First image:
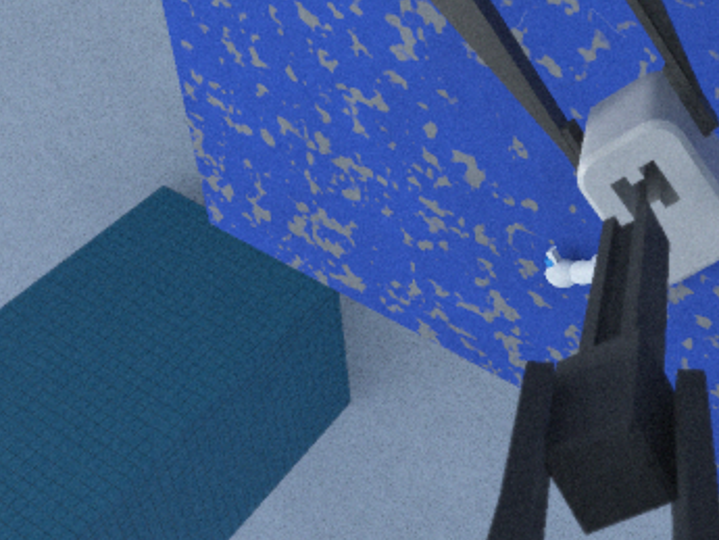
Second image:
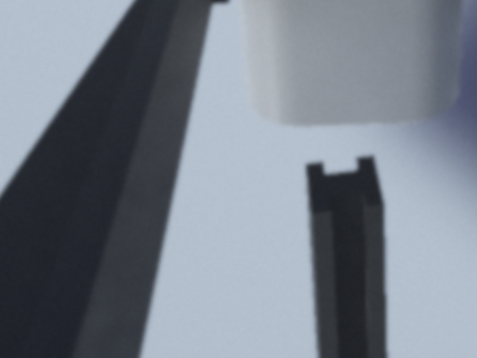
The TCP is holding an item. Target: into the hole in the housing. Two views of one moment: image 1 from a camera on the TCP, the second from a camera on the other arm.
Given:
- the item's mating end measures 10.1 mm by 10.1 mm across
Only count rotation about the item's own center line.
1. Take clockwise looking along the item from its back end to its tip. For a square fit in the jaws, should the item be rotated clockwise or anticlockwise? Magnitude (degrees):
29 degrees clockwise
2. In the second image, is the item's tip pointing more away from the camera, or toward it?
Toward
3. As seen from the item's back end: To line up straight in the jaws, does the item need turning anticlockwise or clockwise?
Clockwise
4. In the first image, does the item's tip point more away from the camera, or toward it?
Away
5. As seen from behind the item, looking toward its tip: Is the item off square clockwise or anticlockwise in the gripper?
Anticlockwise
